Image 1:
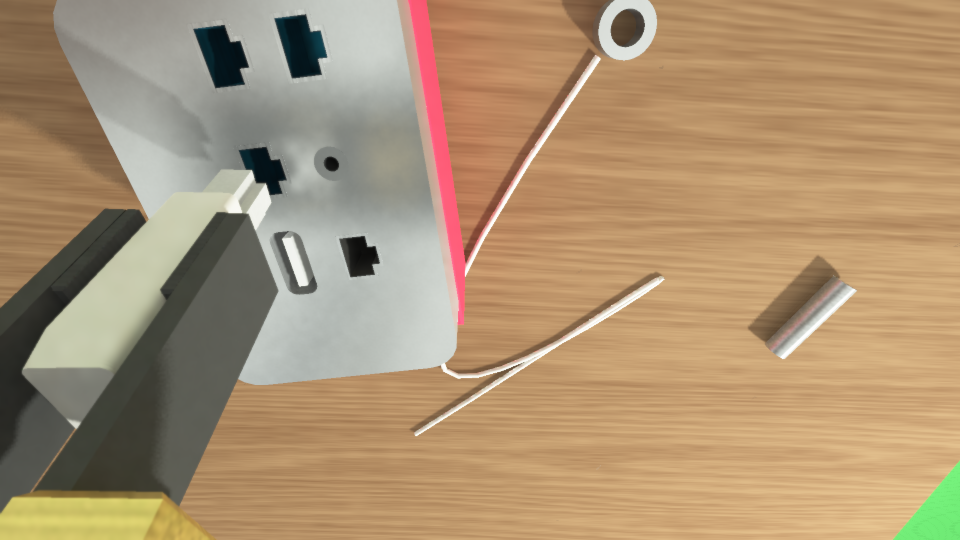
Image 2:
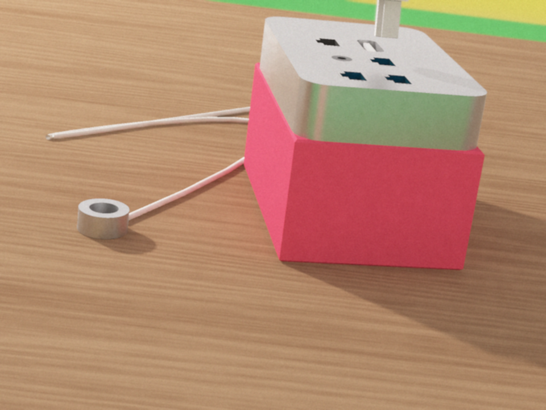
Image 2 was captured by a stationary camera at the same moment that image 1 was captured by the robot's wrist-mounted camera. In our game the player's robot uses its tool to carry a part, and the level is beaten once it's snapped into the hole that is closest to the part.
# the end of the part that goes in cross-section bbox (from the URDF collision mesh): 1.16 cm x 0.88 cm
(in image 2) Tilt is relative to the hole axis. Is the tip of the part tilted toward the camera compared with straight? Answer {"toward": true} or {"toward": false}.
{"toward": true}
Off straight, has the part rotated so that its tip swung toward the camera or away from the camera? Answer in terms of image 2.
Toward the camera
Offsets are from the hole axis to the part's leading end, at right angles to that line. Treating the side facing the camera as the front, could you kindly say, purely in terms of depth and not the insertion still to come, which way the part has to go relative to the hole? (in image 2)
Toward the front
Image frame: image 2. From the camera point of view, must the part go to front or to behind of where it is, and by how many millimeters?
To front, 2 mm
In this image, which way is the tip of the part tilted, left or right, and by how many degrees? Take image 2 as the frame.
Right, 3 degrees
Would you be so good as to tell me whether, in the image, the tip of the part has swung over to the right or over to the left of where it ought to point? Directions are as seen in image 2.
It has swung 3° over to the right.
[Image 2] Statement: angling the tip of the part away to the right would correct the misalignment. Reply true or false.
false
